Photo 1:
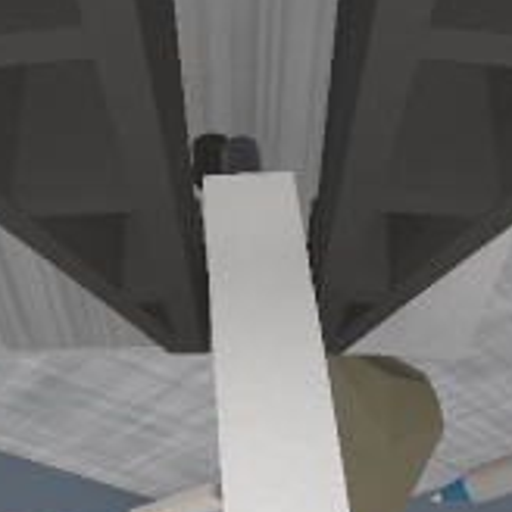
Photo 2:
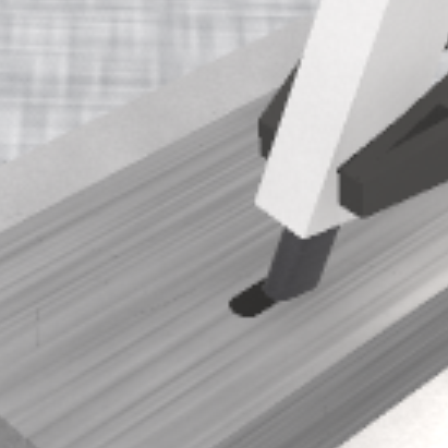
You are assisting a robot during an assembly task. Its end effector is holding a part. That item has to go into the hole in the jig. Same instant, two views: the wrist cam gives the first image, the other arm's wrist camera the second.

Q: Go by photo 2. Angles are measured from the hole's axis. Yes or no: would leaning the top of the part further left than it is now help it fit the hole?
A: yes
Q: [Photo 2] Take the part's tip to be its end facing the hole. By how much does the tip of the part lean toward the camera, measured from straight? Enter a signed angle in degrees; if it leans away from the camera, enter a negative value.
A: 7°
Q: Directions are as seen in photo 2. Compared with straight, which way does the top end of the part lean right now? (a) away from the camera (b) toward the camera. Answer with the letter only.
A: a
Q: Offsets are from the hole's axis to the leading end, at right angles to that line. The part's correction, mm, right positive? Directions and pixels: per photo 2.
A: -3.9 mm
